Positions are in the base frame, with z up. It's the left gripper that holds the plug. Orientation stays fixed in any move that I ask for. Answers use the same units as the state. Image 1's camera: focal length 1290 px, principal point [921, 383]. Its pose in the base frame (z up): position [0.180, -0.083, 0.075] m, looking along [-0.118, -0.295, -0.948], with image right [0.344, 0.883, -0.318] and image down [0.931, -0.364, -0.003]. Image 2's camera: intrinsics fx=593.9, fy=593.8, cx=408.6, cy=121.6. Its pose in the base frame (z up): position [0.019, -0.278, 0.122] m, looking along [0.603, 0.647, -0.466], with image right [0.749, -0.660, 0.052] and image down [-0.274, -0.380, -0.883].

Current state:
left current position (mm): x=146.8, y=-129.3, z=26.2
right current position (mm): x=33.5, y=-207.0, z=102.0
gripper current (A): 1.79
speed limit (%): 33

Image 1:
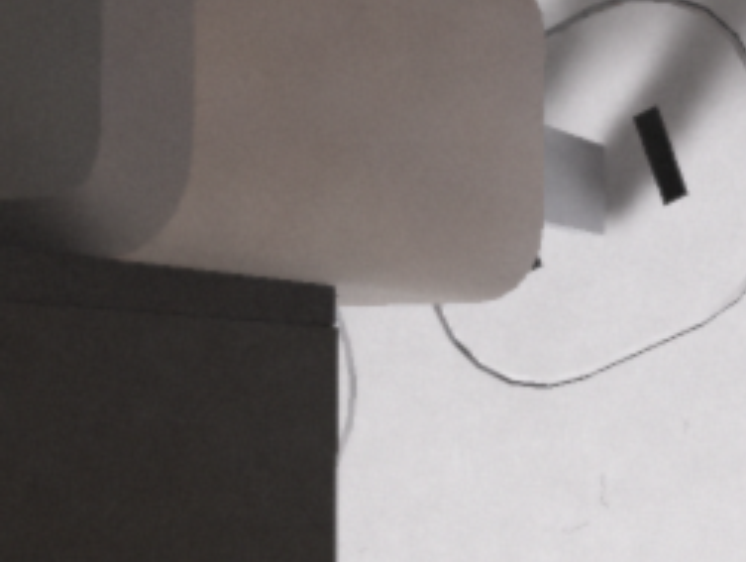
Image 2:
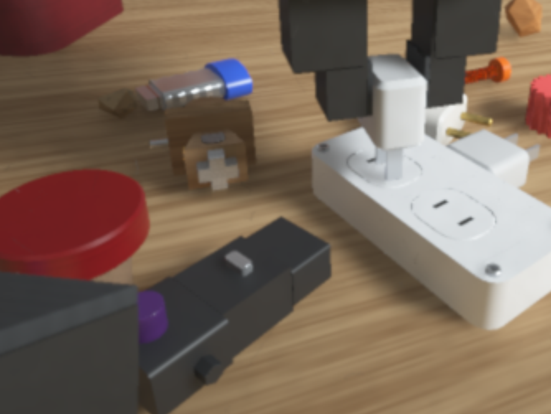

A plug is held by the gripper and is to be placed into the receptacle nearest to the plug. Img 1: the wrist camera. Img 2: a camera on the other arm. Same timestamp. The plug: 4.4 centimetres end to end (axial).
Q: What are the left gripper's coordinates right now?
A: x=146.8, y=-129.3, z=26.2
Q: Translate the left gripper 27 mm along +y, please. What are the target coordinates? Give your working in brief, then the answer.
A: Now at x=146.8, y=-129.3, z=26.2
Move by x=0.0, y=27.0, z=0.0
x: 146.8 + 0.0 = 146.8
y: -129.3 + 27.0 = -102.3
z: 26.2 + 0.0 = 26.2
Final answer: x=146.8, y=-102.3, z=26.2
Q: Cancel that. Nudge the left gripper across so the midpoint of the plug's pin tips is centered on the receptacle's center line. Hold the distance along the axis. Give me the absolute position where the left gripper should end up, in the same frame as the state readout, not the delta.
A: x=148.5, y=-124.6, z=26.2
